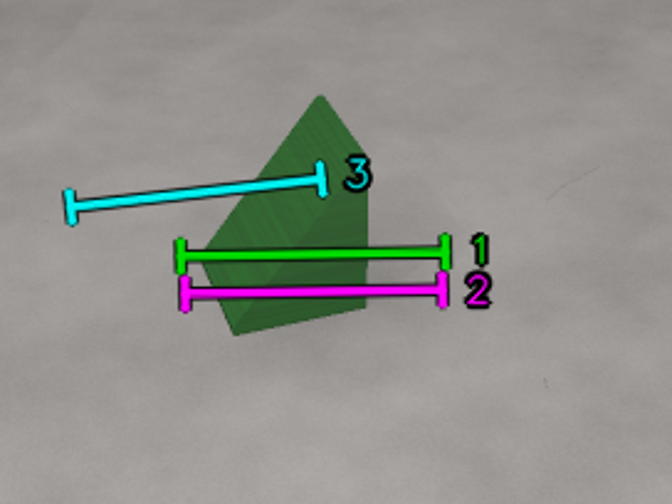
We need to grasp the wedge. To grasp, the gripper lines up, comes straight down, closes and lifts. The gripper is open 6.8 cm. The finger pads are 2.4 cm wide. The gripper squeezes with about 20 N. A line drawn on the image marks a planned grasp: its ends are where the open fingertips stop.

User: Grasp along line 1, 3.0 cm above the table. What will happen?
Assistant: It slips out as the fingers close.
